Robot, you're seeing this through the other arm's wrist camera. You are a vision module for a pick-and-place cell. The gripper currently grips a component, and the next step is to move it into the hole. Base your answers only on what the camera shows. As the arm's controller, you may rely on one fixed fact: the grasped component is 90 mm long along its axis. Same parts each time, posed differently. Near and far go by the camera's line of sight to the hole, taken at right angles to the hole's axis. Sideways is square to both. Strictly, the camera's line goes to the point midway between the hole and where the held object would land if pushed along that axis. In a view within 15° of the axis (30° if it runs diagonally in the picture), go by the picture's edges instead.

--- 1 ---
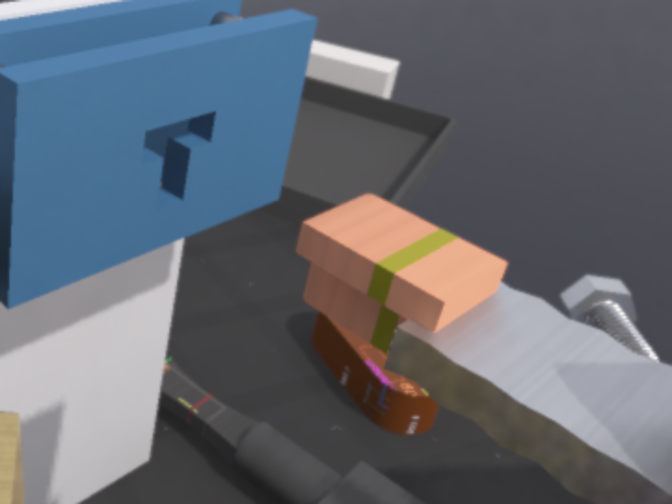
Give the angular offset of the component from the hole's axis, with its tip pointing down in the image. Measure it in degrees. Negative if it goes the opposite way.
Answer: 0

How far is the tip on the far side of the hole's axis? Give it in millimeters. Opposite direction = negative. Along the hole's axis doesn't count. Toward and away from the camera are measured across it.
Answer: 0.0

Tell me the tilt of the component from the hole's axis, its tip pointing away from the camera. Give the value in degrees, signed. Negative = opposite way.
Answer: 0
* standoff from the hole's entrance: 29.5 mm

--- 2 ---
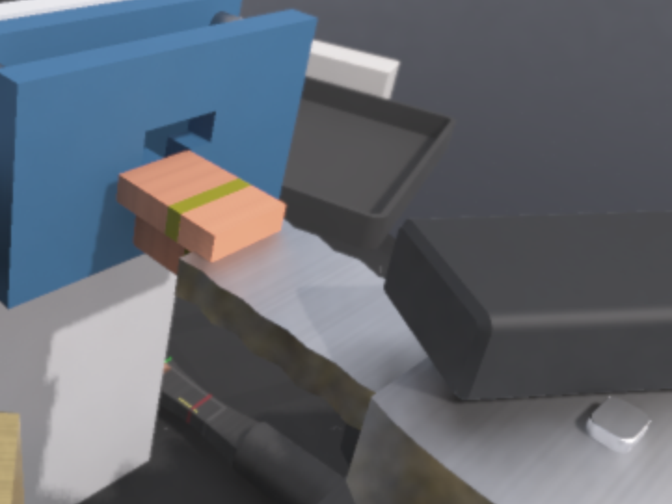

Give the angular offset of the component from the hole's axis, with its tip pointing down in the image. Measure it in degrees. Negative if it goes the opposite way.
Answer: 0

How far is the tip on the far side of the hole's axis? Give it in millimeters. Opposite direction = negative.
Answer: -3.4

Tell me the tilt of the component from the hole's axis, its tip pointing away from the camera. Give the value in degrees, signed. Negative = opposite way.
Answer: 0
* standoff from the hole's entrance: 1.7 mm

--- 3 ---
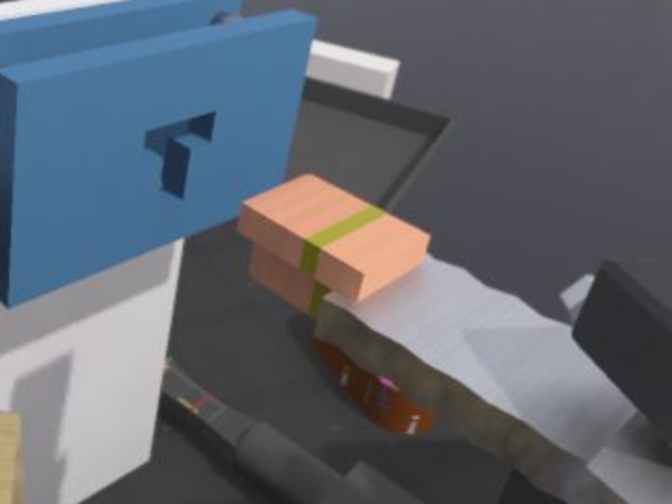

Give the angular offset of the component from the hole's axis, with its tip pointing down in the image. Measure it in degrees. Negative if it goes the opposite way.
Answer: 0

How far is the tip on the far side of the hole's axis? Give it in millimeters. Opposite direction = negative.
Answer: 1.0

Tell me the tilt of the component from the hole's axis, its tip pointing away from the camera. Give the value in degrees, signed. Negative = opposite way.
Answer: 0
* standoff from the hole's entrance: 19.6 mm

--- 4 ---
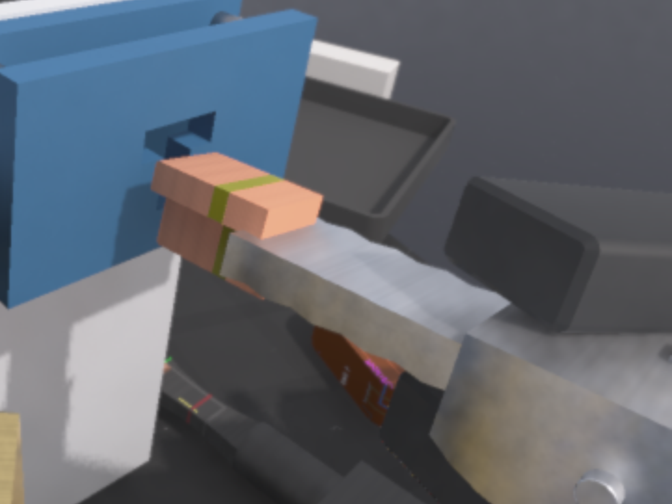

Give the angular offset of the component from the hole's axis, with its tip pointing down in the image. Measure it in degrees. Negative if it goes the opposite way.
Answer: 6

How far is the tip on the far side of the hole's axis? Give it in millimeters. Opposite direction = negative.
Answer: -1.6

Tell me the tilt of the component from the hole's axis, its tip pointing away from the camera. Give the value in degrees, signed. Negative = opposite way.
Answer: -3
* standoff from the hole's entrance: 4.6 mm

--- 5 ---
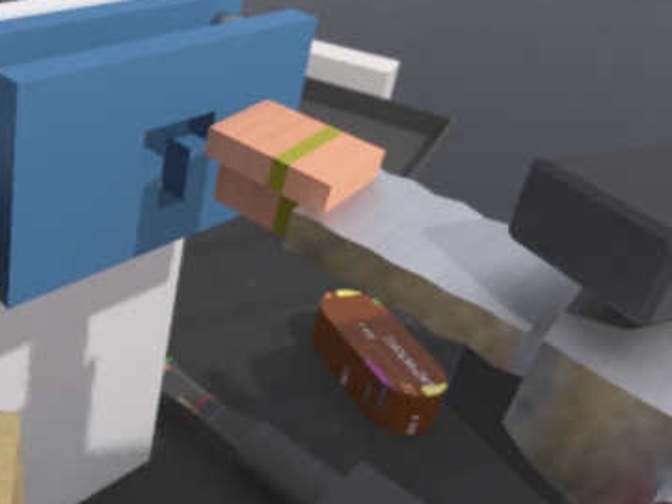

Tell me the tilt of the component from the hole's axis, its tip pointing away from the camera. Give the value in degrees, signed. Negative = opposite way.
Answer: -7
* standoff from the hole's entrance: 8.7 mm
